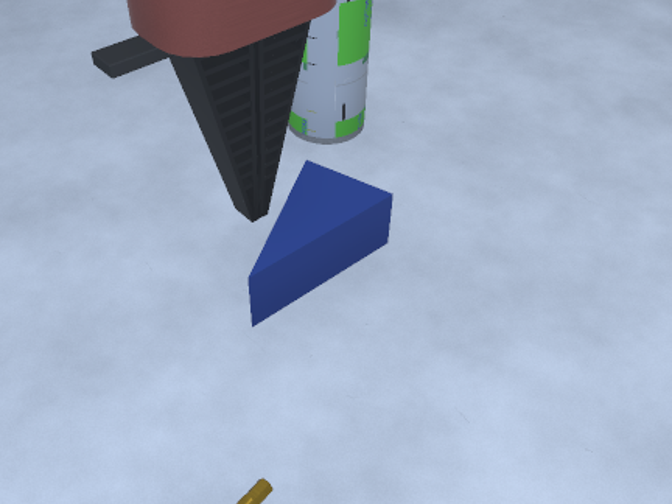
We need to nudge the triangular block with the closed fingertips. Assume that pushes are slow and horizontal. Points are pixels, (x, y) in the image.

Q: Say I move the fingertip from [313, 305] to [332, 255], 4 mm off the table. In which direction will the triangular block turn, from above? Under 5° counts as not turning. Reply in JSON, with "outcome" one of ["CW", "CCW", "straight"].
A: {"outcome": "straight"}
